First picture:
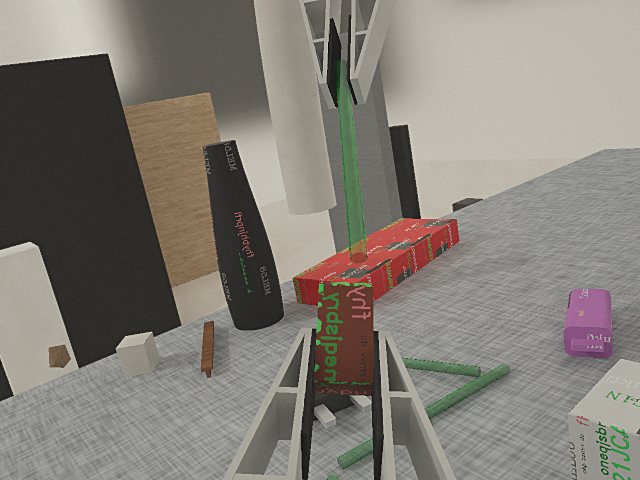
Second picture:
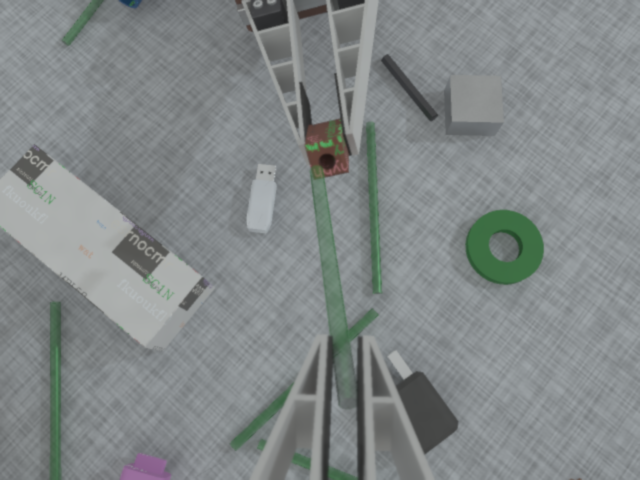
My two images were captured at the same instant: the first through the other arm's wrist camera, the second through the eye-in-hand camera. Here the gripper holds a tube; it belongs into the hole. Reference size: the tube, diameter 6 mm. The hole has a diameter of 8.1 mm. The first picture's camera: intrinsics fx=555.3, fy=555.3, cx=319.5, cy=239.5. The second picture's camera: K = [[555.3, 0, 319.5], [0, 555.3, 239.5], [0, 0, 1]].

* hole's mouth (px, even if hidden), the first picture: (345, 291)
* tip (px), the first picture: (358, 258)
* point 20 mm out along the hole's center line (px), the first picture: (347, 237)
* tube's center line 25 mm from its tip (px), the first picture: (354, 203)
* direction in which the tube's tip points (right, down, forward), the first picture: [0.03, 0.76, -0.65]
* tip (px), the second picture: (316, 171)
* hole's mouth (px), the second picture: (327, 161)
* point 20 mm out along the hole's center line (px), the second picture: (325, 179)
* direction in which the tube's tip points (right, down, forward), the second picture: [-0.08, -0.66, 0.75]
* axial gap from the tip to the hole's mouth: 11.7 mm
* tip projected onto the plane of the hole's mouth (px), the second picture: (317, 161)
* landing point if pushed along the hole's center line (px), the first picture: (358, 290)

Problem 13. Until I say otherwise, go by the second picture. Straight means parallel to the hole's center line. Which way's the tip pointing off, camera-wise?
Toward the camera.

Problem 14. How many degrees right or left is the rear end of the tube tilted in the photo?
9° right.

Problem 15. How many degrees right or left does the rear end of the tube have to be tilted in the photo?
9° left.

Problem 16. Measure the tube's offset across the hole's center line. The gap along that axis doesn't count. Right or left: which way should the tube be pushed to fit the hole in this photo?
It should be pushed to the right.
